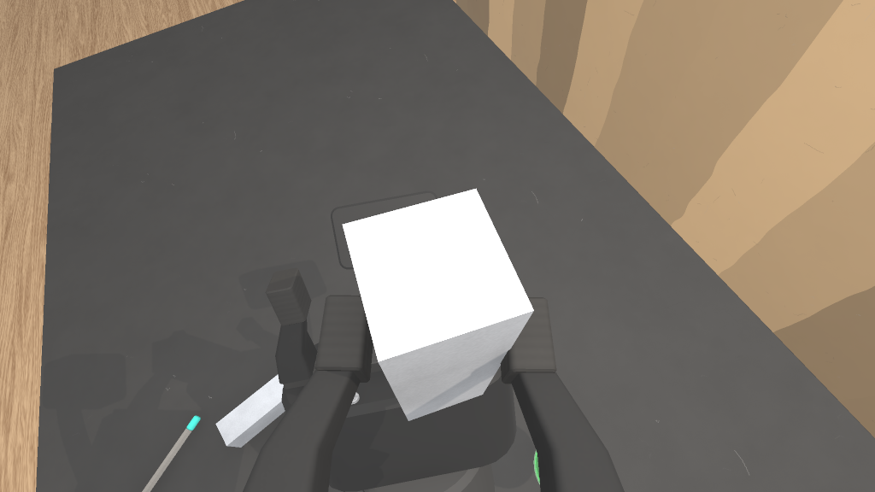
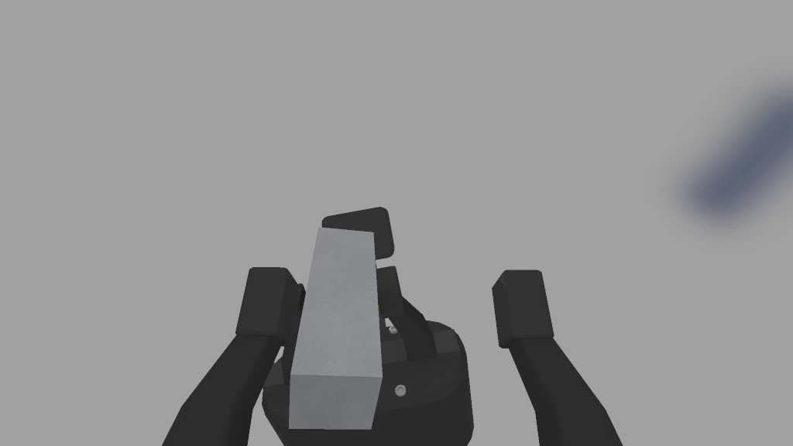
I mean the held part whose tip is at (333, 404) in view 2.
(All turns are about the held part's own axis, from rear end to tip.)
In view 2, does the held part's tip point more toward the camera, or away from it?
Toward
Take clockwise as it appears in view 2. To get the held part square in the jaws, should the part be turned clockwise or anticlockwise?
Anticlockwise
